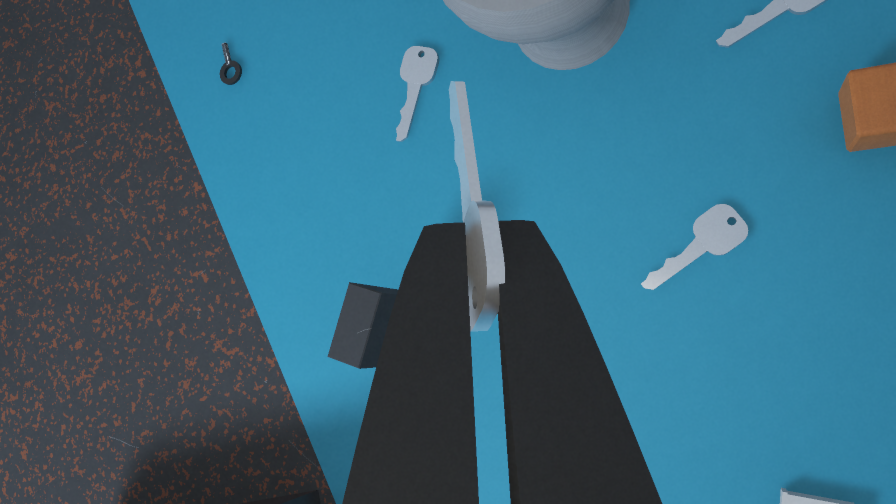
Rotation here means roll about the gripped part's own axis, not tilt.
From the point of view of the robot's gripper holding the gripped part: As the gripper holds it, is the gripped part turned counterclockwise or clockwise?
Clockwise
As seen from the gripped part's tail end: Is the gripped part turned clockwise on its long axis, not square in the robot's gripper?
Yes
